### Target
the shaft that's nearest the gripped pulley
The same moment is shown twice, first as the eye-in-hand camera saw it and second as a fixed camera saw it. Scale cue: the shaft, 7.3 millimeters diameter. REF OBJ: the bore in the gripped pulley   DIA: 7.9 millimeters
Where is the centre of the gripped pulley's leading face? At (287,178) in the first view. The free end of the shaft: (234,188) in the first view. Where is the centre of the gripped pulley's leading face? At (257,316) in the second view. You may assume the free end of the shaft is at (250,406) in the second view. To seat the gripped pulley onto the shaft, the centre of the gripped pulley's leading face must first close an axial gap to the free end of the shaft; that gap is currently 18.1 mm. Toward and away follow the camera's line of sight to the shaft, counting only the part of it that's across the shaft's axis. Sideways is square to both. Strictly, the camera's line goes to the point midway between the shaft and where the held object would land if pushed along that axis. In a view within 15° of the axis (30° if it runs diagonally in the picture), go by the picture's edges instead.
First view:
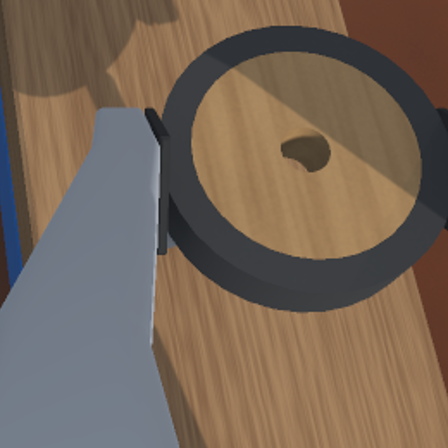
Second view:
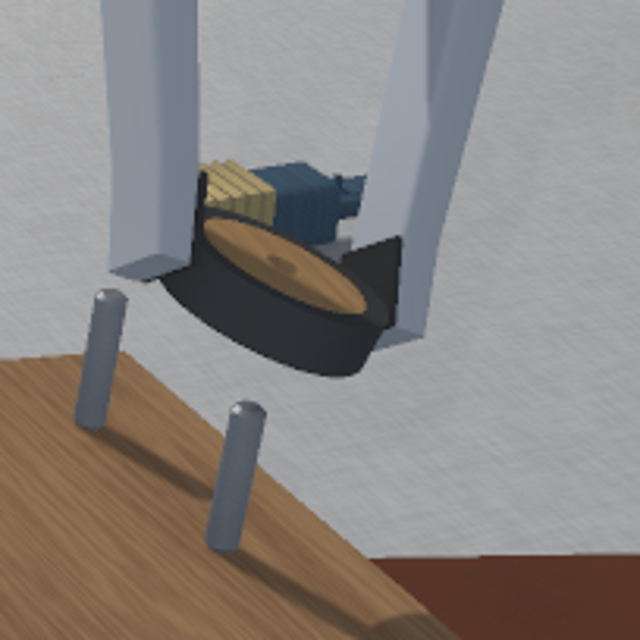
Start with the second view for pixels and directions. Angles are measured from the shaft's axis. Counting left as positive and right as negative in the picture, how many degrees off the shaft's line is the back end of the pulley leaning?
-16°

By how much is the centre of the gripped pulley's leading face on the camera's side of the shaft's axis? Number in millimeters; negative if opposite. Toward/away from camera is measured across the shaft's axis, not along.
-3.4

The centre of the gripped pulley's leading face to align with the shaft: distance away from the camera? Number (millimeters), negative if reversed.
-3.4

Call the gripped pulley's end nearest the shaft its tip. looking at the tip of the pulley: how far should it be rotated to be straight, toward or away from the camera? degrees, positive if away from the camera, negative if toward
+4°

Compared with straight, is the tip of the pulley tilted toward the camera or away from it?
The tip is tilted 4° toward the camera.

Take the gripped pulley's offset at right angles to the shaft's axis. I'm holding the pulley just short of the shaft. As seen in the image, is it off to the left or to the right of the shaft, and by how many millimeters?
To the left, 2.2 mm

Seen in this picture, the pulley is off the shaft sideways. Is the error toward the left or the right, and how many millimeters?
Toward the left, 2.2 mm
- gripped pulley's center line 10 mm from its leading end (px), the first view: (302,154)
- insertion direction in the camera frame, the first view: [-0.27, 0.37, 0.89]
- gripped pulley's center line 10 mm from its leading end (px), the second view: (280,273)
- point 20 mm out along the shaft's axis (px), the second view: (268,315)
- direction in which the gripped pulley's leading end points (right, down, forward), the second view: [-0.42, 0.84, 0.33]
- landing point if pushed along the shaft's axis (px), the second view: (240,397)
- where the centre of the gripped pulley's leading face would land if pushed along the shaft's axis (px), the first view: (237,208)
